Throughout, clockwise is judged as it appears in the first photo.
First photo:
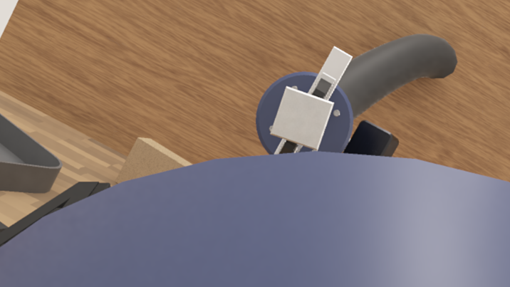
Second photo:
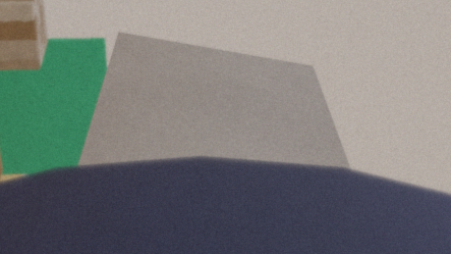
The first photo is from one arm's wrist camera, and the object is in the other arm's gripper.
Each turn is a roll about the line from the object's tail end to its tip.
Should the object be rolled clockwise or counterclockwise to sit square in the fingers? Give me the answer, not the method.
Clockwise
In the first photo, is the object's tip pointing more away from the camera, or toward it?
Toward
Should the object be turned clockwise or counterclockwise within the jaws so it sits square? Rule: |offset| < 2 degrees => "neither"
Clockwise
